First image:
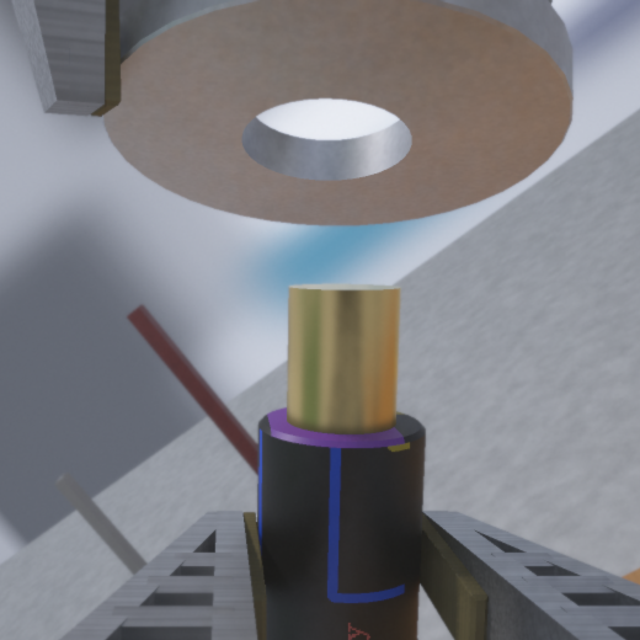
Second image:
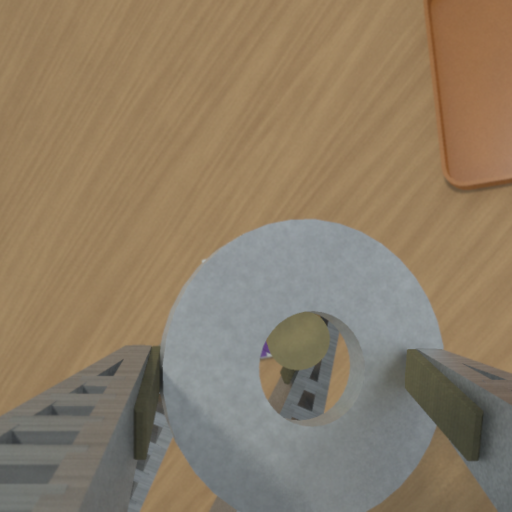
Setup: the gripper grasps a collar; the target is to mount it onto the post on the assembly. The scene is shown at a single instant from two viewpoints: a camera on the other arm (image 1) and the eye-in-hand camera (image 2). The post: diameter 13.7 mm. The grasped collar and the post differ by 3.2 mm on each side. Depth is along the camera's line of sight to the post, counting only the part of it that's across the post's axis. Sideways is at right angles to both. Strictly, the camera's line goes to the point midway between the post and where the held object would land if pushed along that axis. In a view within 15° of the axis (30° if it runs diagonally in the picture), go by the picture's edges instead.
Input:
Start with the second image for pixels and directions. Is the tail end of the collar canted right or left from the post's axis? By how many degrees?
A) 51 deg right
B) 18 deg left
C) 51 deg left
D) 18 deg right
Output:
D
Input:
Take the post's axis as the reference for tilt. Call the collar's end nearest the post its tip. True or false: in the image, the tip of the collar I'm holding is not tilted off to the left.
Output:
False
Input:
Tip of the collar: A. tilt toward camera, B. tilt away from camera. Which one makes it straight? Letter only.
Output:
A
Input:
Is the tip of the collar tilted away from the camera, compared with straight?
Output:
Yes
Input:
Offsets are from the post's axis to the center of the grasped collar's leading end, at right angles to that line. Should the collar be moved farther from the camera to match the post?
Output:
Yes
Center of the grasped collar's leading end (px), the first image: (325, 144)
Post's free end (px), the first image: (344, 286)
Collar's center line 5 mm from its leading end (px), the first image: (327, 106)
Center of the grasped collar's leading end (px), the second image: (300, 364)
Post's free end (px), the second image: (298, 340)
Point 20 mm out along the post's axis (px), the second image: (316, 376)
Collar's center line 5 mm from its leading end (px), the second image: (311, 367)
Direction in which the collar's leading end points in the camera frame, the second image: [-0.24, 0.12, 0.96]
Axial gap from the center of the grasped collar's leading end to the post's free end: 17 mm
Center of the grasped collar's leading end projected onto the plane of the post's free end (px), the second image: (287, 335)
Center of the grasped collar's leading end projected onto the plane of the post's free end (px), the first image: (322, 286)
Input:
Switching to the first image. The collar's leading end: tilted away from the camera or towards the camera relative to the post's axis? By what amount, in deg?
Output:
Towards, 20 deg
